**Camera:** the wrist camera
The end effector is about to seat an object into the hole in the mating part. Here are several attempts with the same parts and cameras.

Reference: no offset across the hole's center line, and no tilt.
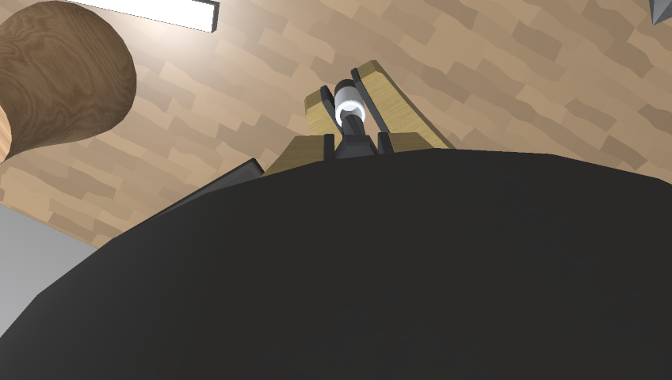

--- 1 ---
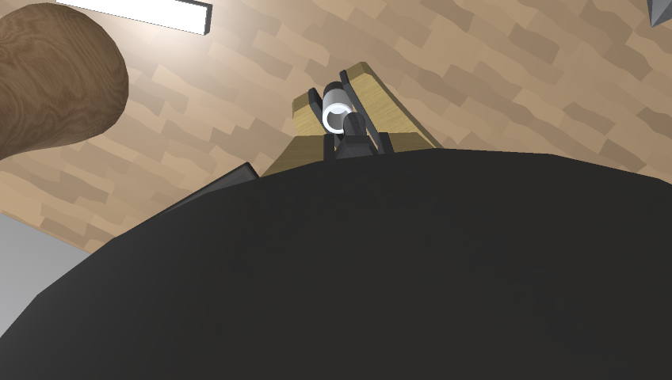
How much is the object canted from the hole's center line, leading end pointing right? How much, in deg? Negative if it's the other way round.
2

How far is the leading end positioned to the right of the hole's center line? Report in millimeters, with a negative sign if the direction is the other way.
4.1

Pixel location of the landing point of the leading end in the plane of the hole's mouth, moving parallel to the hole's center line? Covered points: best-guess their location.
(353,118)

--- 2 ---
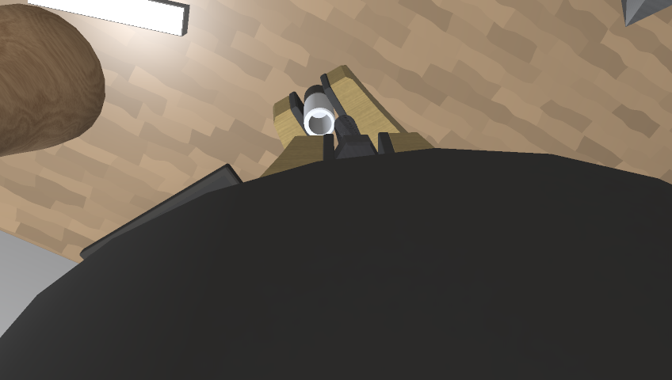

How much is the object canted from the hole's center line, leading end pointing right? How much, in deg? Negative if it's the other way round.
-2

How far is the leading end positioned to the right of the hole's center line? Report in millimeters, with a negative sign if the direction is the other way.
6.4

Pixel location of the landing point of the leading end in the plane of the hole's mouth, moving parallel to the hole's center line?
(343,122)

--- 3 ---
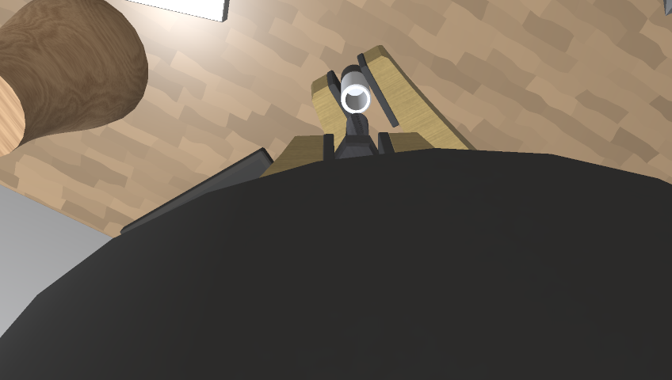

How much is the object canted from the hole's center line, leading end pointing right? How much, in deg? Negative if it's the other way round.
2

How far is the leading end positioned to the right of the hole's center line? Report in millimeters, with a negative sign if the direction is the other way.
-0.3

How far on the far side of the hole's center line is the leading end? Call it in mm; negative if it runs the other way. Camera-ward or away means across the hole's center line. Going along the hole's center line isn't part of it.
3.2

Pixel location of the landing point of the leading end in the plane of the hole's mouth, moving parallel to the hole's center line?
(356,110)

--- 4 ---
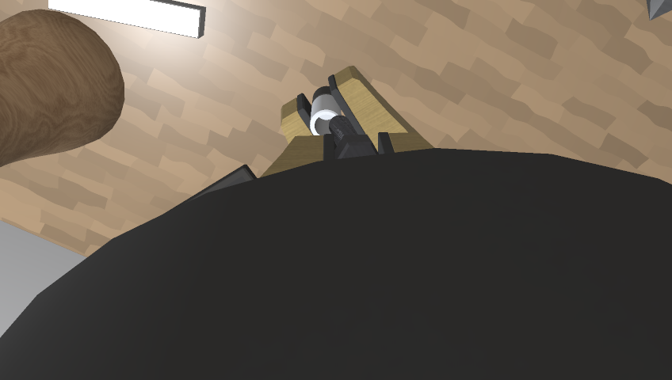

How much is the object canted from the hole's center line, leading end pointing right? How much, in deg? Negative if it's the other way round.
-8

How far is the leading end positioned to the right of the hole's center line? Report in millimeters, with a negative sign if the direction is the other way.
3.5

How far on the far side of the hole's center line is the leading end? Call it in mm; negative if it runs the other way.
-0.2

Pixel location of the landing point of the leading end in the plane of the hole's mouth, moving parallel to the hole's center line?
(339,124)

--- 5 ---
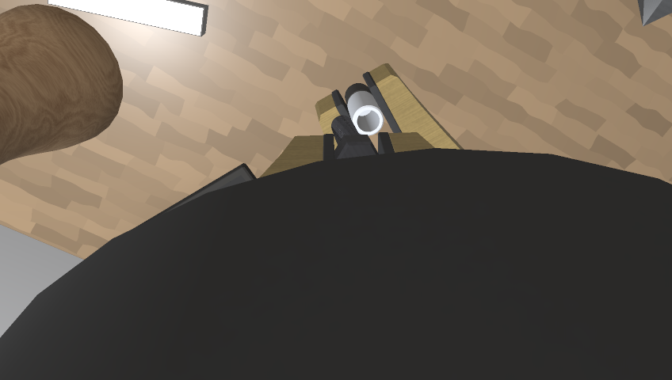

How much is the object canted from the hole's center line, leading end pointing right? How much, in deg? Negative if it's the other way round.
-3

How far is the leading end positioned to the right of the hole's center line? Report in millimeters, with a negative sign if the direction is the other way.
-7.2

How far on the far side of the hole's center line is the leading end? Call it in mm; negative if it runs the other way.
-2.4

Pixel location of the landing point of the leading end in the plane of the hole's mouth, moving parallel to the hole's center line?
(340,121)

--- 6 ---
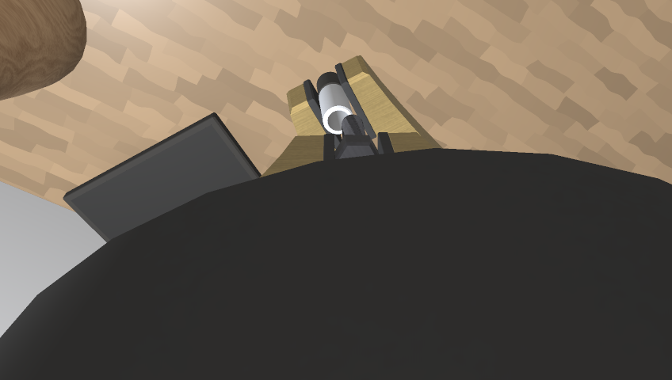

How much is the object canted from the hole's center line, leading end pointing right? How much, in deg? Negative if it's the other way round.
3

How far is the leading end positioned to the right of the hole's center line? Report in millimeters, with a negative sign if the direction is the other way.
3.3

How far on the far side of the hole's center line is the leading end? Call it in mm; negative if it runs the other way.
-1.1

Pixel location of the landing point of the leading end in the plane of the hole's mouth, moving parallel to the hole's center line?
(349,114)

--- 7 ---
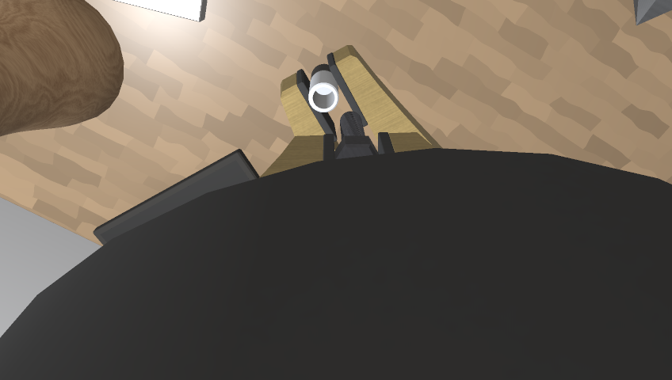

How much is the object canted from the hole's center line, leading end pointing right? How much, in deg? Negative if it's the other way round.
-1

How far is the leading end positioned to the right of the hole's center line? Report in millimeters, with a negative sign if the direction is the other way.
7.2

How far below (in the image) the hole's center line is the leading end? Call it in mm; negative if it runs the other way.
3.3

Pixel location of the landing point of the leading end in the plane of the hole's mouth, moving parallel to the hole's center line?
(349,109)
